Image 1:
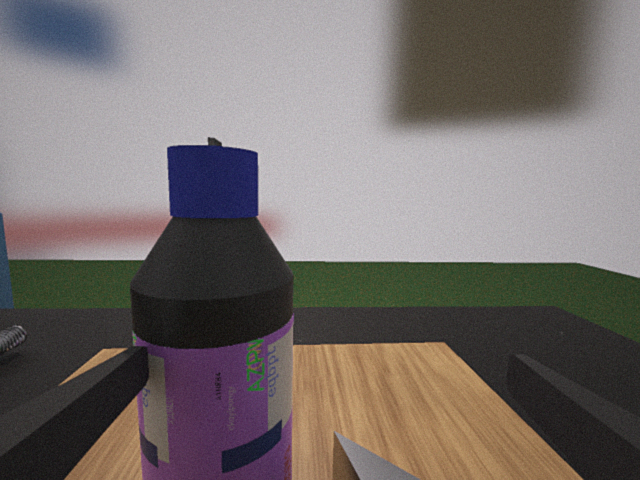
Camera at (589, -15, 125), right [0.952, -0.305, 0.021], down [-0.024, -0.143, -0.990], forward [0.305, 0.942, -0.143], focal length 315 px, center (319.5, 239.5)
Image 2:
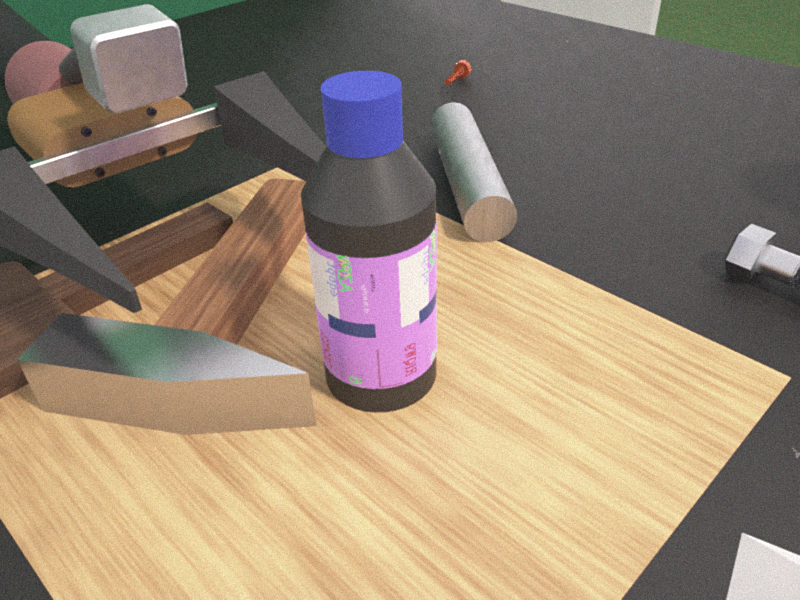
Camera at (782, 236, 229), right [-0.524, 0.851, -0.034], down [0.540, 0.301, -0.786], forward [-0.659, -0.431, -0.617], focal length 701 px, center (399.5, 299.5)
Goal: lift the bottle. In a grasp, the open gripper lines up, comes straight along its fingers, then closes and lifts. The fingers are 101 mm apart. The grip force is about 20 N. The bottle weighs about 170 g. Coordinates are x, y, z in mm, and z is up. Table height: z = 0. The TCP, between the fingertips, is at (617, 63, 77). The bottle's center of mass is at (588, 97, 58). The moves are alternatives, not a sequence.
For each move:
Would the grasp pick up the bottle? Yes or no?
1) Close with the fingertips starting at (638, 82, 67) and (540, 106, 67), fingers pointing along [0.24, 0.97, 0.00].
Yes
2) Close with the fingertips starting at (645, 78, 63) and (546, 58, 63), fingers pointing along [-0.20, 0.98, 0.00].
No
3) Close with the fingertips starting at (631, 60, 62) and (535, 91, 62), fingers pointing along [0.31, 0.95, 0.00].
No
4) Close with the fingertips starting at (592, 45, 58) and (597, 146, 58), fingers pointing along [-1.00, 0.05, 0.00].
Yes
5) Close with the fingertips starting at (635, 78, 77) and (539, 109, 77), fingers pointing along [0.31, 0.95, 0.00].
Yes
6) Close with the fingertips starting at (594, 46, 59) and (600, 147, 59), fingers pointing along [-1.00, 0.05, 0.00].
Yes
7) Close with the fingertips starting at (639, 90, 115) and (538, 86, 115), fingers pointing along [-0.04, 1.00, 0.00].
No
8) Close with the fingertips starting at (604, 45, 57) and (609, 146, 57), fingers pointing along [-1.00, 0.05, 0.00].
No
